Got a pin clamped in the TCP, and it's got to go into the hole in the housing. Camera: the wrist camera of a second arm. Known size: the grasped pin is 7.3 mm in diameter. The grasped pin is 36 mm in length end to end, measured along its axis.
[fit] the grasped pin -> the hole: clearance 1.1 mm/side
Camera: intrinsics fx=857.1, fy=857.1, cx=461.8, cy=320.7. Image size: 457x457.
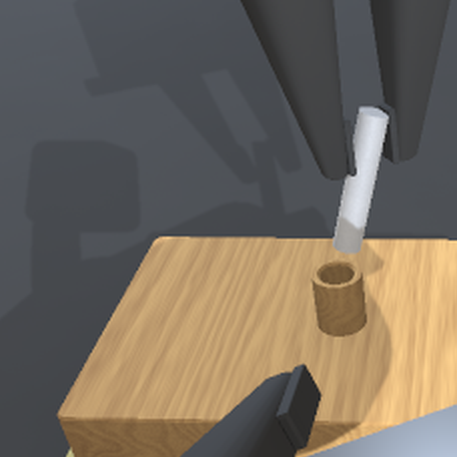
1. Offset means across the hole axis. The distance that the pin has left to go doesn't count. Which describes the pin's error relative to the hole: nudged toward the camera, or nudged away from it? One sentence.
It's nudged toward the camera.
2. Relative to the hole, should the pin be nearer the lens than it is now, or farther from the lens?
Farther
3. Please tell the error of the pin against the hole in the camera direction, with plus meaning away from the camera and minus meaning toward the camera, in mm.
-5 mm
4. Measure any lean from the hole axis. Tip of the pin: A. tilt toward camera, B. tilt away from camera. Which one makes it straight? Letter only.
B
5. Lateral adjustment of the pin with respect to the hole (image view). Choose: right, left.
Left
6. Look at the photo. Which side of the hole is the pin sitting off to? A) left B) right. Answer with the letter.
B
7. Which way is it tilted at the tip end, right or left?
left
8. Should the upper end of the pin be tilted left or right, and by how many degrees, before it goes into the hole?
Left, 16 degrees
